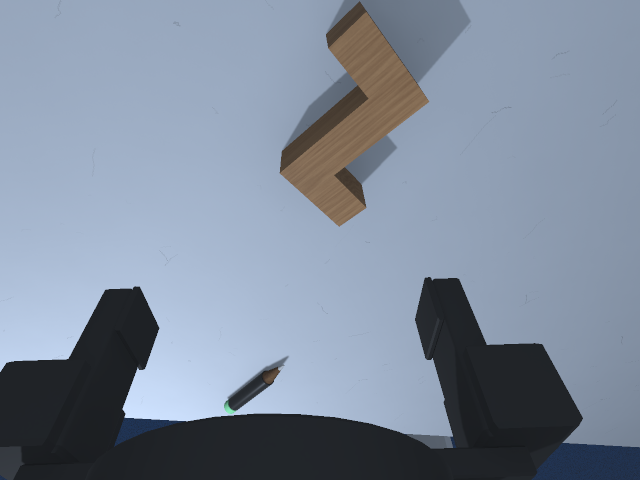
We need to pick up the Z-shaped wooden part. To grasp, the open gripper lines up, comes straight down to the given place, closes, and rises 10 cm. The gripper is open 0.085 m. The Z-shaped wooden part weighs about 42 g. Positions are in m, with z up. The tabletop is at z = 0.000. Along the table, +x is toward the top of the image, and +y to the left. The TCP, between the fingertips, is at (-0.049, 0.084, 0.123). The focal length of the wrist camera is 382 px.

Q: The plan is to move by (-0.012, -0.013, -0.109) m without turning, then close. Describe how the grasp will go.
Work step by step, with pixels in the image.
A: Open fingertips: (241, 166) and (394, 162)
Their height above the table: 0.014 m
Way in: clear.
The fingers overlap it by 0.011 m from their tips.
Width at the pads: 0.040 m
Once gripped, the pads press on it about 20° from head-on.
Weight: about 42 g
Center of mass: (347, 128), 0.026 m horizontally from the middle of where it's gripped
The pads can hold that.
Answer: It's held firmly, and lifts cleanly.

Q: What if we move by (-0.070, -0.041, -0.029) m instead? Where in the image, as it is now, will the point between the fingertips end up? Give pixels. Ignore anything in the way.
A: (378, 348)

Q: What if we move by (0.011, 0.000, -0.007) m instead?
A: (284, 262)

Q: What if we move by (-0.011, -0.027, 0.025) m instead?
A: (377, 393)

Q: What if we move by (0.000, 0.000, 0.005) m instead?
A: (284, 315)
